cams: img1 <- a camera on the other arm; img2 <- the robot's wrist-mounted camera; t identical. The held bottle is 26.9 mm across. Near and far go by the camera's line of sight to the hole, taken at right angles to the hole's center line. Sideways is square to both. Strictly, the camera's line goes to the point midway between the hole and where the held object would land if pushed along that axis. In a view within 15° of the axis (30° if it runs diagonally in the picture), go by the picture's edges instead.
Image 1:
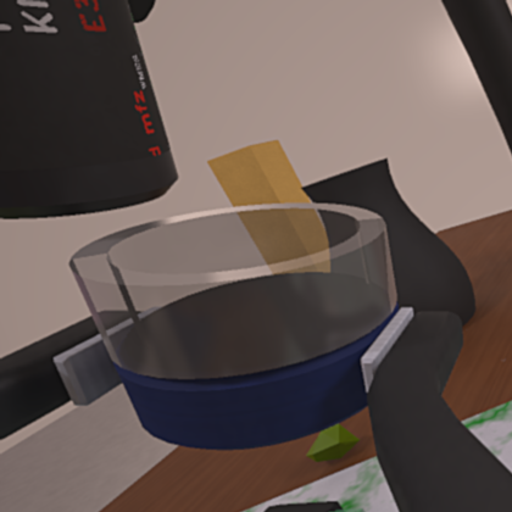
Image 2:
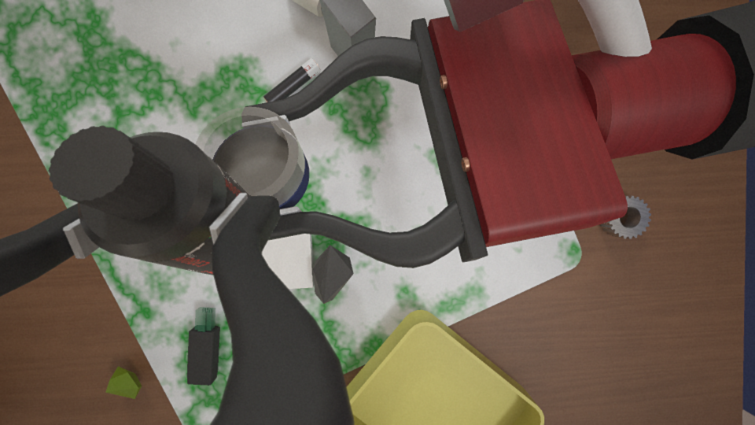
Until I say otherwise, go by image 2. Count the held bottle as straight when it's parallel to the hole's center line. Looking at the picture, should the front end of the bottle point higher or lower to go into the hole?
higher
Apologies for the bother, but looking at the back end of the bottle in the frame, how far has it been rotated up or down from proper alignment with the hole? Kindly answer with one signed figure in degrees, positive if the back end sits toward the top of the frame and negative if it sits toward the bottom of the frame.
+2°
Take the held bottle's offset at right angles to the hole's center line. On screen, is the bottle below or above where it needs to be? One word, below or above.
below
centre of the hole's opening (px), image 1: [245, 235]
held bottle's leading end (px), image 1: [70, 197]
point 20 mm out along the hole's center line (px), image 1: [200, 75]
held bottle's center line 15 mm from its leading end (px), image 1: [26, 85]
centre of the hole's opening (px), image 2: [245, 153]
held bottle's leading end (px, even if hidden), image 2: [228, 233]
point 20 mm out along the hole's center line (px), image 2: [221, 126]
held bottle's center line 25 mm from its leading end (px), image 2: [187, 212]
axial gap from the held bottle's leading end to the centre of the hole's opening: 3 mm
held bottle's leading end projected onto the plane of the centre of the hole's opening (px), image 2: [232, 235]
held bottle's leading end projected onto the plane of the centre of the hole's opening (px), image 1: [80, 219]
